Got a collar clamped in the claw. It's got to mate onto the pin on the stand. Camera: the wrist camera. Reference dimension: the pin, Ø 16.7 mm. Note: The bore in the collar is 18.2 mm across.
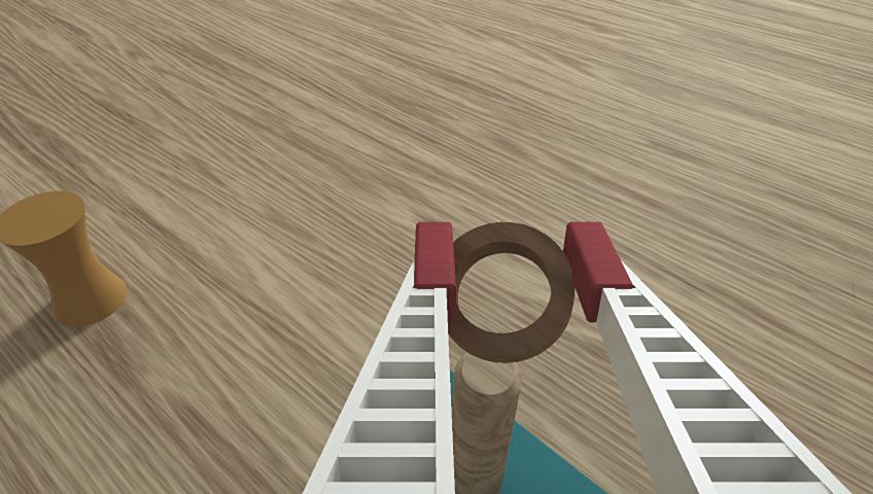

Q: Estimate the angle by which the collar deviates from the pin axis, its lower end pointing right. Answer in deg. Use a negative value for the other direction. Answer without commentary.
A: +6
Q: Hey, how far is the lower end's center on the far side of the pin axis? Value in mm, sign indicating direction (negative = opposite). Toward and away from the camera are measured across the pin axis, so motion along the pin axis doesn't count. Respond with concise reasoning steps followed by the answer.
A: Lower end at [503, 295], pin at [488, 371]
Gap along the axis ≈ 34.3 mm
Pushed straight on, it lands at [491, 391]
Its miss has a component of 19.3 px toward the camera
Scale that way ≈ 3.56 px/mm
Offset = 19.3 / 3.56 = 5.4 mm
=> -5.4
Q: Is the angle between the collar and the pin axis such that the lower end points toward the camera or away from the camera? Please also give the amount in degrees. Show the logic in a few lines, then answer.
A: If it were straight, the collar would be seen about 42° from end-on
It's seen about 19° from end-on
Its top leans 42 - 19 = 23° toward the camera, so its lower end points away from the camera
=> 23° away
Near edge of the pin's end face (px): [485, 394]
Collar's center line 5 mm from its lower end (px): [502, 287]
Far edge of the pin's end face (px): [491, 350]
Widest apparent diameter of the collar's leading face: 136 px
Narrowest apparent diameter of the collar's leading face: 128 px
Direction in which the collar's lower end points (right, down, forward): [0.18, 0.41, 0.90]
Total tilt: 24°
